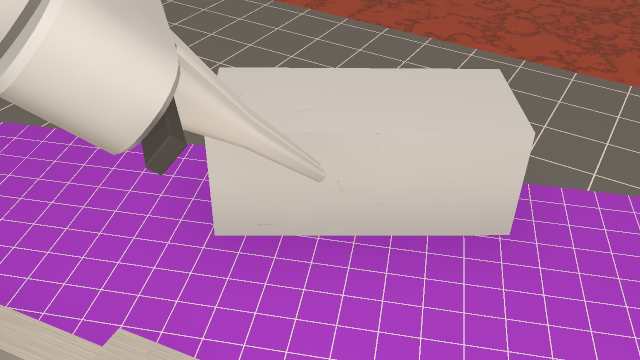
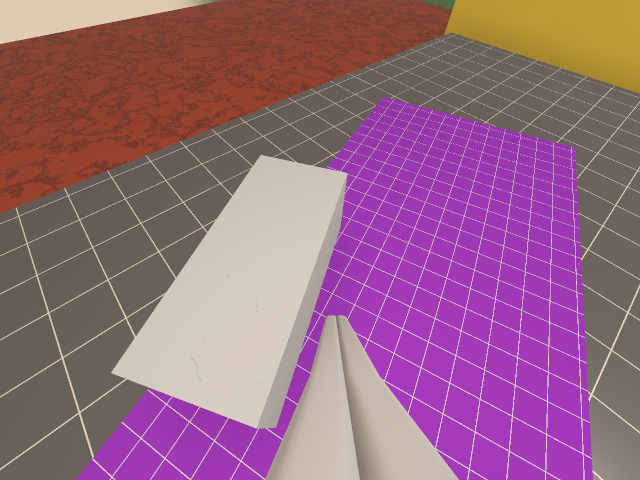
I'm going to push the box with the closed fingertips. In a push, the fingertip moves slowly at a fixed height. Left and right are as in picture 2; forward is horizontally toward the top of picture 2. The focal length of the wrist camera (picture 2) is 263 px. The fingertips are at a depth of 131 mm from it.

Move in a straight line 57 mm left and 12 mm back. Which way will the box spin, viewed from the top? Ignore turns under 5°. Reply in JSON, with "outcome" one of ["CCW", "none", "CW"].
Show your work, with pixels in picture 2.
The push goes from (335, 319) to (215, 343).
In picture 2, it goes mostly left.
The center of mass is at (267, 273). Projected to the push's height, it's at (262, 257).
The push's line passes below the center of mass.
Pushing left, below the center of mass, turns it clockwise.
Answer: {"outcome": "CW"}

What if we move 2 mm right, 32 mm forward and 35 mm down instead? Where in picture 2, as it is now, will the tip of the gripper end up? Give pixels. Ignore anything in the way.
(333, 289)
